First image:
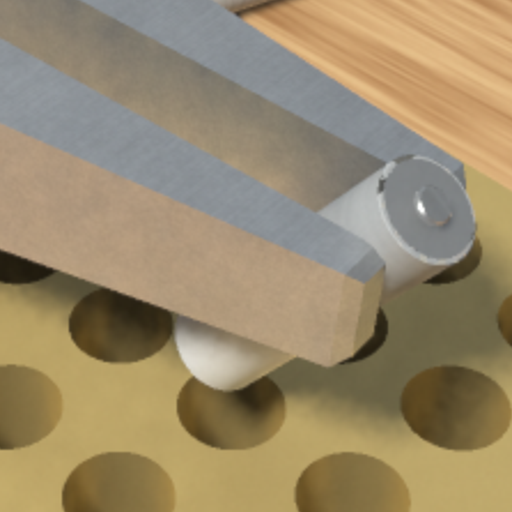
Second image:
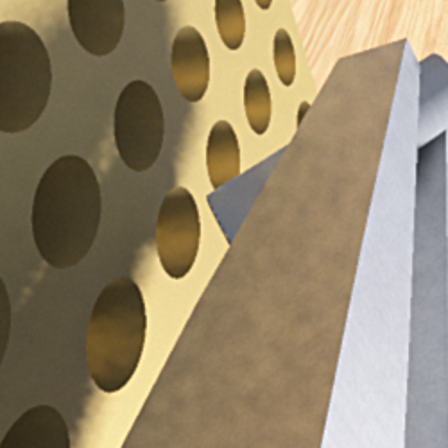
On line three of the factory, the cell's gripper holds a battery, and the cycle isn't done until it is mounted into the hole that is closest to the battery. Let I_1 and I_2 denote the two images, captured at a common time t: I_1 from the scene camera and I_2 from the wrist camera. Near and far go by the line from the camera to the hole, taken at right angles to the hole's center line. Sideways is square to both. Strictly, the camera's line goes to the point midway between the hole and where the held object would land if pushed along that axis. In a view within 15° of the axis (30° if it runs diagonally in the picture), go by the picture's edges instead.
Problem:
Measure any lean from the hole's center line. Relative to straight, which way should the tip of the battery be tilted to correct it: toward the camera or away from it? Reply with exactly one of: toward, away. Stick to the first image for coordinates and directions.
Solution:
toward

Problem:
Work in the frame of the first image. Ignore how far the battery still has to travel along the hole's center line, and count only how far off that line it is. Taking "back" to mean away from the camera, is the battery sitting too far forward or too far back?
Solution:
too far back

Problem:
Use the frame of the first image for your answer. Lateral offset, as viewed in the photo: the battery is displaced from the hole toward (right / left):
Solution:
Left

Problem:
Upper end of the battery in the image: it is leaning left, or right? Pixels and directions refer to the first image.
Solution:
right
